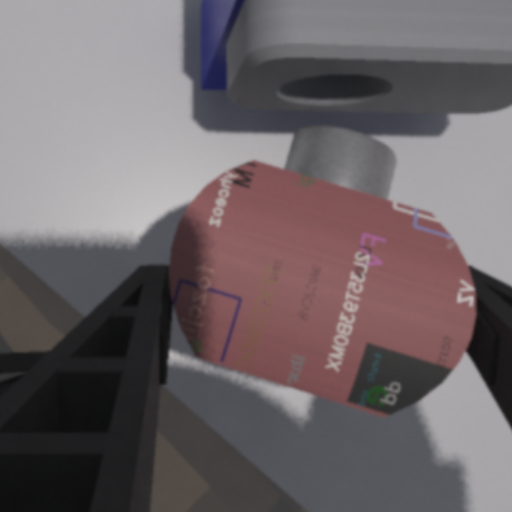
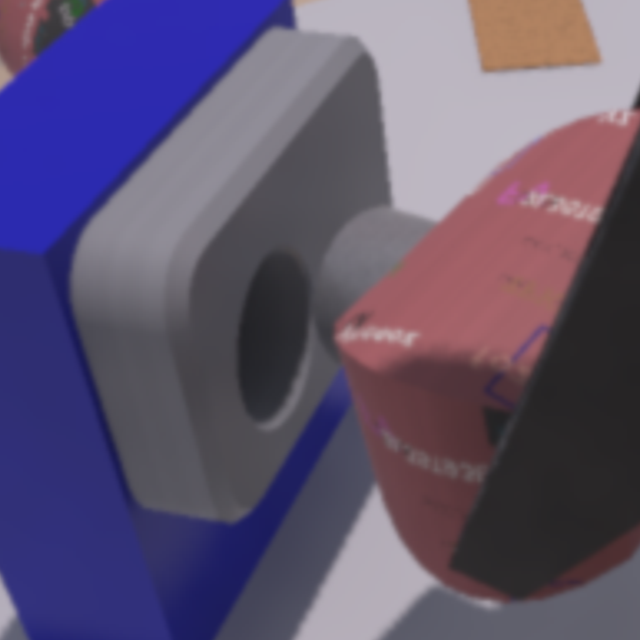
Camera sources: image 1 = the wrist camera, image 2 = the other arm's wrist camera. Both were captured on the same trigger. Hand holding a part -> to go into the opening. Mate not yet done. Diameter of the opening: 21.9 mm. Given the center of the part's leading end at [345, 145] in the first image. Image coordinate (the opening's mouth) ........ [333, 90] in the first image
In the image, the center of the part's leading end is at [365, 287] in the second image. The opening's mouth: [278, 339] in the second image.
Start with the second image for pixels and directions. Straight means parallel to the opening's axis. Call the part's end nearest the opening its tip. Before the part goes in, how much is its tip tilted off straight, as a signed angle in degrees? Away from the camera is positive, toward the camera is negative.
+15°
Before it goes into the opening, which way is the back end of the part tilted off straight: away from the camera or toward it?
The back end is tilted 15° toward the camera.
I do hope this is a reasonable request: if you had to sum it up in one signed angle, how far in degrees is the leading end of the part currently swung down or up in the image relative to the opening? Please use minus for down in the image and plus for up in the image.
+9°
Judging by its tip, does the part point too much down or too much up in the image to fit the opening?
up
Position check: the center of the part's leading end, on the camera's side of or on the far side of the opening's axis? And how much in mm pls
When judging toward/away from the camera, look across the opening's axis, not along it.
camera's side, 7.4 mm
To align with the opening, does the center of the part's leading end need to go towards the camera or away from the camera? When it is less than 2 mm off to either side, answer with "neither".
away
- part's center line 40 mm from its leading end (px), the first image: [288, 362]
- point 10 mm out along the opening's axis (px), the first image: [335, 139]
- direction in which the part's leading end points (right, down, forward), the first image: [0.29, -0.92, 0.26]
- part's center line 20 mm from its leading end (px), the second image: [508, 335]
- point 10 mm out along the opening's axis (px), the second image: [353, 350]
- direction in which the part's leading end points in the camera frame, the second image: [-0.84, -0.36, 0.41]
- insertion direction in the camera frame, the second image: [-0.96, -0.18, 0.20]
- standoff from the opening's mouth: 13.3 mm
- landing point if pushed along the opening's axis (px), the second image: [259, 272]
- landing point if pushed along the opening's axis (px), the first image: [342, 75]
